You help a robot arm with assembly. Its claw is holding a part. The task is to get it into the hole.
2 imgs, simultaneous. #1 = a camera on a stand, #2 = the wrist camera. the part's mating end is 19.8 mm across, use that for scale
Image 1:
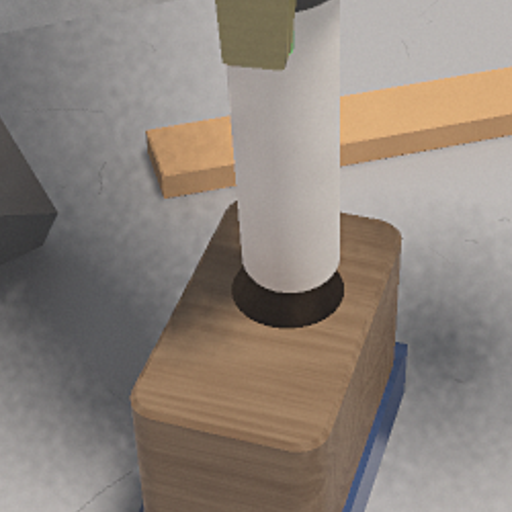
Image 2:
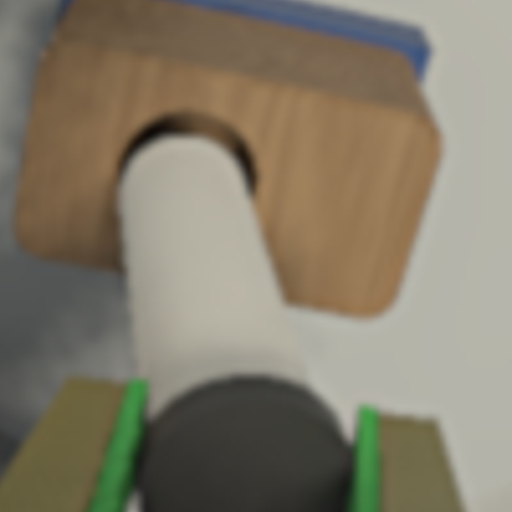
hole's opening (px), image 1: (288, 288)
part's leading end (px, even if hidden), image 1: (291, 258)
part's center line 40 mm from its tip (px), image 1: (285, 113)
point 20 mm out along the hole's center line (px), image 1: (287, 214)
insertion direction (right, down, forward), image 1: [0.01, 0.72, 0.70]
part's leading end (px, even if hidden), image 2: (181, 192)
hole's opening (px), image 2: (187, 177)
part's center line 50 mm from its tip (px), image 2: (217, 357)
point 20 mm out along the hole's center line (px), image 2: (181, 228)
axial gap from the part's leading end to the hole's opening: 8.0 mm
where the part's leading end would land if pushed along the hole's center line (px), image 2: (183, 173)
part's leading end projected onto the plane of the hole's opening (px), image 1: (291, 287)
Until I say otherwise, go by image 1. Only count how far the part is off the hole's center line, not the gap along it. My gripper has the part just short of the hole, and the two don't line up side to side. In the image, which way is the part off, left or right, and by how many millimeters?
Right, 0.7 mm
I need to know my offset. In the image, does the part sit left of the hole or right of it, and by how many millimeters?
Right of it, 0.7 mm
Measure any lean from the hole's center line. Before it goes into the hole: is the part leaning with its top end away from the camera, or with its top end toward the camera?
toward
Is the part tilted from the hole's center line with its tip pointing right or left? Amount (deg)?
right, 1°
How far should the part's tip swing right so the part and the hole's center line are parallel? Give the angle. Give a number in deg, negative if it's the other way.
-1
